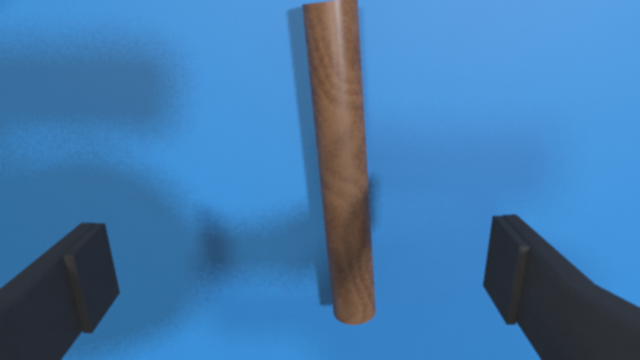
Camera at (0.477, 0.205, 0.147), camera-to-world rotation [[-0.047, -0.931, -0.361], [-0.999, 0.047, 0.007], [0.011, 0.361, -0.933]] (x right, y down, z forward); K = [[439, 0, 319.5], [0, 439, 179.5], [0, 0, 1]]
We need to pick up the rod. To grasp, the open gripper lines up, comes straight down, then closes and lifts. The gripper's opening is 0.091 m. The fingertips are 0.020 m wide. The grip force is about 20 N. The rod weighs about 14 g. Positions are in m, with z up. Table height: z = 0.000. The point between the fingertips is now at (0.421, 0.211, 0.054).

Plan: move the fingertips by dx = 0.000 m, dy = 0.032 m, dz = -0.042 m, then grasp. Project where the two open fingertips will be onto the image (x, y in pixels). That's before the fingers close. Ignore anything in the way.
(72, 195) and (345, 189)

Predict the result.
A finger hits the rod on the way in.
